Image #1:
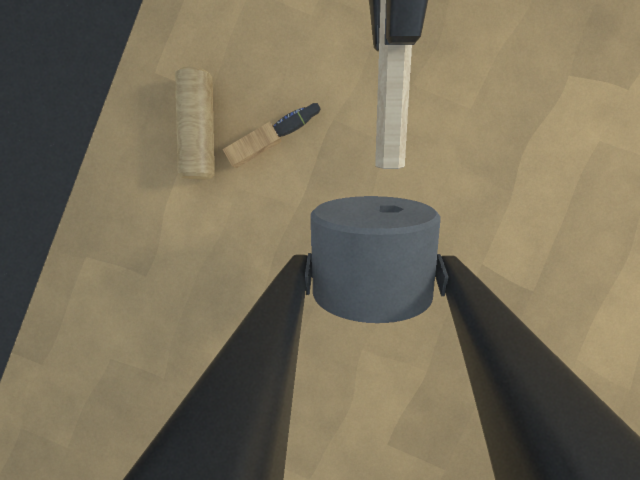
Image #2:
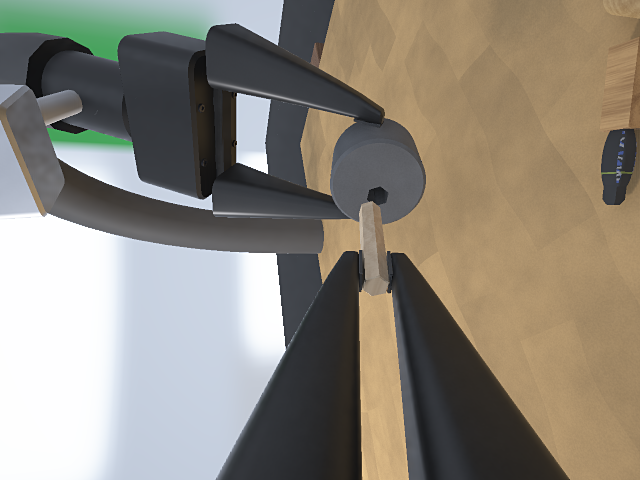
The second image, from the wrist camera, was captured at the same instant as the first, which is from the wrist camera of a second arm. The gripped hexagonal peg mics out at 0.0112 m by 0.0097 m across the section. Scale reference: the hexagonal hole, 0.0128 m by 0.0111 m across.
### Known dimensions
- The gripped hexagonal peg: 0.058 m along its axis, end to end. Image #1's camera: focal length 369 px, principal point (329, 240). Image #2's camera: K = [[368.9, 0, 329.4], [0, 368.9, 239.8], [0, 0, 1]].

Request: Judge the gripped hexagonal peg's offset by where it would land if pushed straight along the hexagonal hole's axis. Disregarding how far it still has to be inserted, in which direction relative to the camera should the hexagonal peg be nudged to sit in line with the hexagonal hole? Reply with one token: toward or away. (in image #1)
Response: away
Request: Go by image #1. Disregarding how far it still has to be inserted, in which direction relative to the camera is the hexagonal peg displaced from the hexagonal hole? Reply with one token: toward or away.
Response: toward
